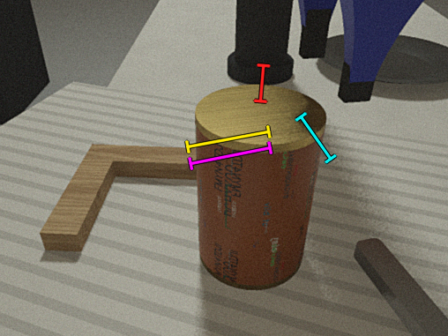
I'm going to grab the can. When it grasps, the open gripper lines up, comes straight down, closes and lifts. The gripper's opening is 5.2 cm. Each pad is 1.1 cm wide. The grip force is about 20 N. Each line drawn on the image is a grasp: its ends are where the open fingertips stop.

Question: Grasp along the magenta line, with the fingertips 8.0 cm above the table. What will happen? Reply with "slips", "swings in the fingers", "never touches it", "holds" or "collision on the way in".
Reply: collision on the way in
